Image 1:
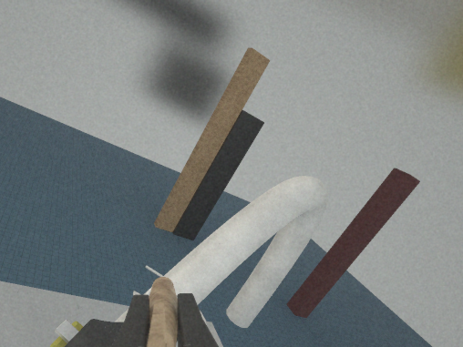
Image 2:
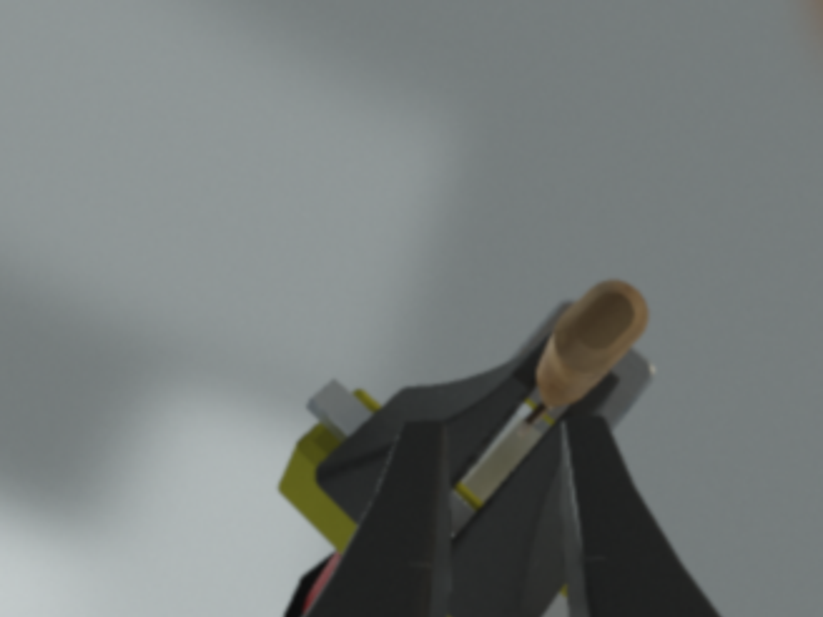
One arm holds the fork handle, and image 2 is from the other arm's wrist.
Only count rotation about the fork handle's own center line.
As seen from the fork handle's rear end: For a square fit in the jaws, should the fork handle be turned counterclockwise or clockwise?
Clockwise
